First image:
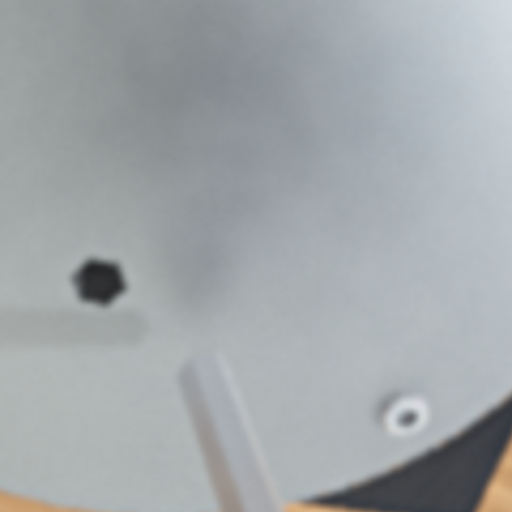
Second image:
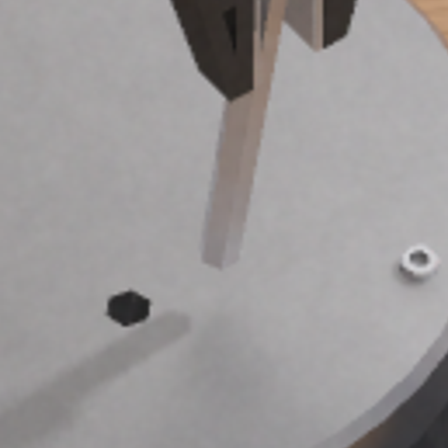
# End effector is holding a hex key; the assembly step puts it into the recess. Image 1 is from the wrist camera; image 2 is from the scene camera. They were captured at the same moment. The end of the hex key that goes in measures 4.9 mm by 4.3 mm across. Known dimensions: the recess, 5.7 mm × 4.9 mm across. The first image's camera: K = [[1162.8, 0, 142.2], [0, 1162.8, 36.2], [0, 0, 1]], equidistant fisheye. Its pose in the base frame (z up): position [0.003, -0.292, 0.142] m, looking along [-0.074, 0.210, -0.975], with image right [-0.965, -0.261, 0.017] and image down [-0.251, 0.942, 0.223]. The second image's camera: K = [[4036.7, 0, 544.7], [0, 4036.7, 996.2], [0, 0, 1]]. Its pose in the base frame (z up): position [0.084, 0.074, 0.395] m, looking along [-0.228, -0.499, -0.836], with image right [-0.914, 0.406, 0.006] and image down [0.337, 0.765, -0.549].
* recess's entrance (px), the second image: (128, 308)

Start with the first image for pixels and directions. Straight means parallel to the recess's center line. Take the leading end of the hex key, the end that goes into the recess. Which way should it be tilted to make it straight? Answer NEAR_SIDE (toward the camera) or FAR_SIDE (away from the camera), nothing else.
FAR_SIDE

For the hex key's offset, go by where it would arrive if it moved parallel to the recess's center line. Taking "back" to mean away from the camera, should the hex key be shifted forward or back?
forward

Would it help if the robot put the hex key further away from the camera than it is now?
No
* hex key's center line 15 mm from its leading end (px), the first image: (239, 475)
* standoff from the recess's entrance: 7.5 mm
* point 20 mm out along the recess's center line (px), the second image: (119, 195)
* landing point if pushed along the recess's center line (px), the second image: (220, 297)
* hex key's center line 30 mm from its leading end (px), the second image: (252, 68)
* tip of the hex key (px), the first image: (202, 370)
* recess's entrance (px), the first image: (98, 282)
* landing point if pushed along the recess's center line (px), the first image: (198, 329)
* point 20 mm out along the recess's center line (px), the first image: (90, 401)
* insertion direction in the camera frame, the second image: [-0.04, 0.49, 0.87]

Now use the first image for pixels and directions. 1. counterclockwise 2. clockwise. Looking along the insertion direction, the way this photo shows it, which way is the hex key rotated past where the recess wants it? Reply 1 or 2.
1

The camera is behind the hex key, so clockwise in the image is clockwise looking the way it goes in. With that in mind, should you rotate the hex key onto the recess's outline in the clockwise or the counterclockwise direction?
Rotate it in the clockwise direction.
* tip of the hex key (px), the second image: (218, 256)

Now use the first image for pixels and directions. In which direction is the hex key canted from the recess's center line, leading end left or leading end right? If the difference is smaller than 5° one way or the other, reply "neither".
left

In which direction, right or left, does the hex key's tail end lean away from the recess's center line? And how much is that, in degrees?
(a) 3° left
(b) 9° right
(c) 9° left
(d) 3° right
b
